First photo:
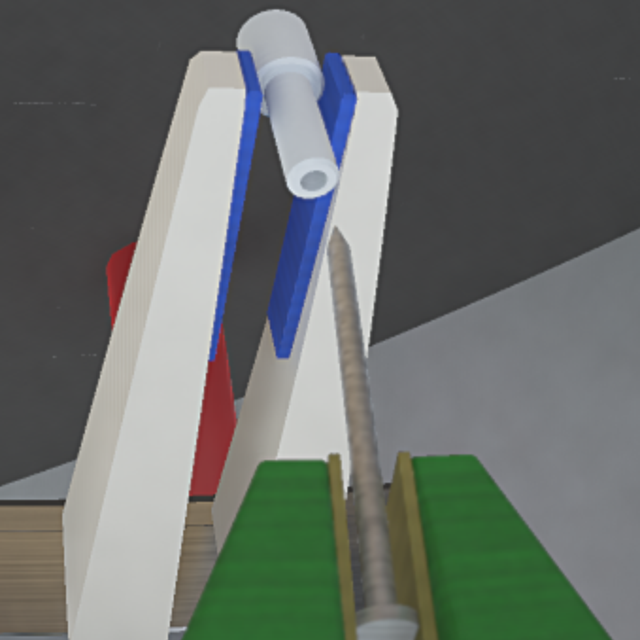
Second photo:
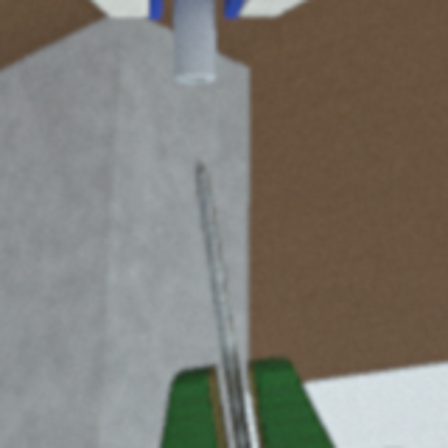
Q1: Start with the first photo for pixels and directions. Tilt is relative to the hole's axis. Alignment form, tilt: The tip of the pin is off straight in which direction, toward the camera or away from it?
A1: The tip is off straight by 8° away from the camera.
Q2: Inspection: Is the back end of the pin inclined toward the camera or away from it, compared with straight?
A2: The back end is inclined 8° toward the camera.
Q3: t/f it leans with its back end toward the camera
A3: true
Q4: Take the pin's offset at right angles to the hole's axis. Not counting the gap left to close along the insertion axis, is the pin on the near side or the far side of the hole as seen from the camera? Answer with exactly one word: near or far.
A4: near
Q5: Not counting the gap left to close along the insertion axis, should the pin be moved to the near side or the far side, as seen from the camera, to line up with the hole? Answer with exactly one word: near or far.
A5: far
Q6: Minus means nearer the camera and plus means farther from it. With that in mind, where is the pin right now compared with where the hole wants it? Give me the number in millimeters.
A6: -2.9 mm
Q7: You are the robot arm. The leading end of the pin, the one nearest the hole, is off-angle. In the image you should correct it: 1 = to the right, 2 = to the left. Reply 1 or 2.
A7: 2
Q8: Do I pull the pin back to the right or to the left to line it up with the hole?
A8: left
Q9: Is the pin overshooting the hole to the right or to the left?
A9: right
